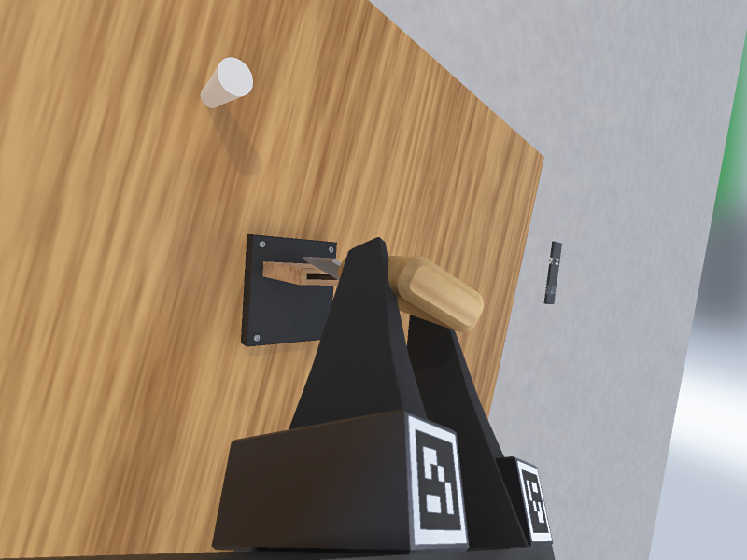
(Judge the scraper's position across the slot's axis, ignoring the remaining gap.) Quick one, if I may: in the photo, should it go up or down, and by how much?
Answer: Down, 2.8 mm
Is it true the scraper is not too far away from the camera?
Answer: Yes
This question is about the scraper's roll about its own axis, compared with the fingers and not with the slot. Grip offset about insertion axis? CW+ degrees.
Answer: -3°
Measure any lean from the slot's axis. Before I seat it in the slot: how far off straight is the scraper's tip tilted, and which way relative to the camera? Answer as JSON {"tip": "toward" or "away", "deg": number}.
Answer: {"tip": "away", "deg": 20}
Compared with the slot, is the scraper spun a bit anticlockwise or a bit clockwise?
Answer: clockwise
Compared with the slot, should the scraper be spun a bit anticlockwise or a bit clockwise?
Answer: anticlockwise
